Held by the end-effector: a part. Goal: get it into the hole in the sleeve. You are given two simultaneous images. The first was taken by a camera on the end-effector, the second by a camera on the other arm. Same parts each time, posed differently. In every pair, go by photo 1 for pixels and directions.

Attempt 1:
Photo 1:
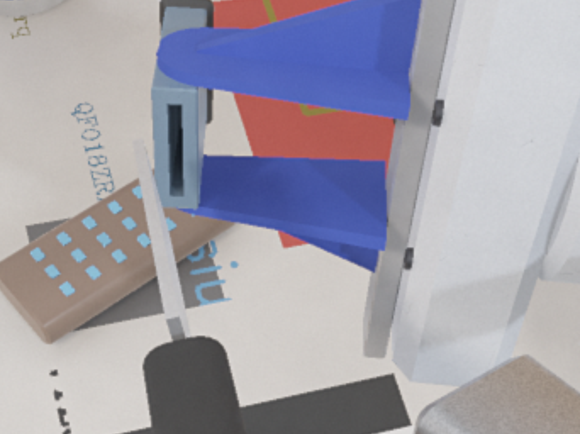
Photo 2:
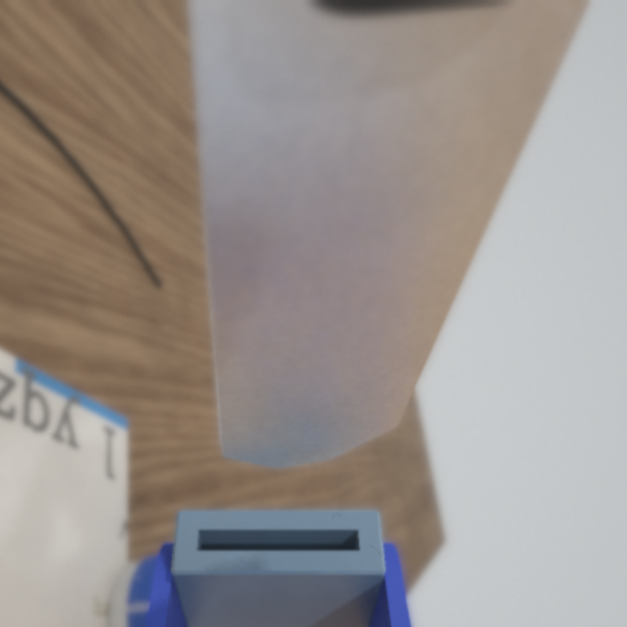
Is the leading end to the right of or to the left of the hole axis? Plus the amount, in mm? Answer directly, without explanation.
Left, 5.3 mm
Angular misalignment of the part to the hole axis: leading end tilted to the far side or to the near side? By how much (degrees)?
Far side, 4.2°
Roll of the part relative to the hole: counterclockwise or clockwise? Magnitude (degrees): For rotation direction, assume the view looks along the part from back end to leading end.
Counterclockwise, 11.9°
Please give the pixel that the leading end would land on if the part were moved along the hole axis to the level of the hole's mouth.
(151, 136)
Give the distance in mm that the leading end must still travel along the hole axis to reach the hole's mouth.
11.6 mm

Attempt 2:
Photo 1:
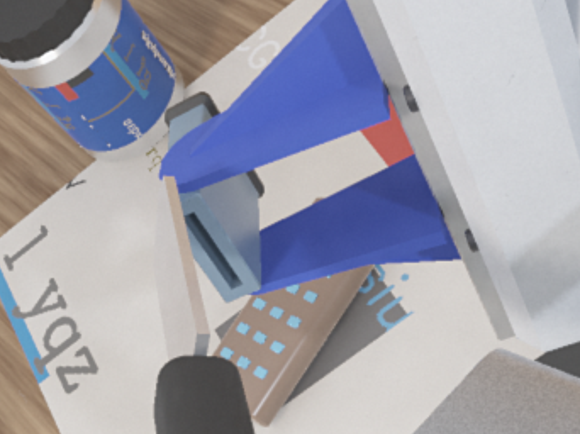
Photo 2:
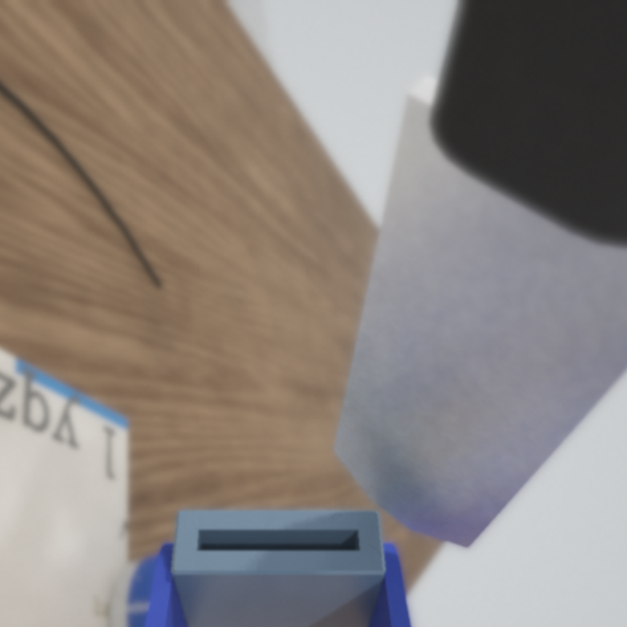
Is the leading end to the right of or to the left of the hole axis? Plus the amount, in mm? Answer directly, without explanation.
Left, 11.7 mm
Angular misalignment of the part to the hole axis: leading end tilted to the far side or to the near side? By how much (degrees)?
Far side, 6.6°
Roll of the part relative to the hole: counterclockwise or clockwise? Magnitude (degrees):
Clockwise, 38.8°
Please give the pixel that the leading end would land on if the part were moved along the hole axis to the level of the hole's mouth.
(160, 204)
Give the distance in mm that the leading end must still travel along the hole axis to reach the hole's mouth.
0.6 mm
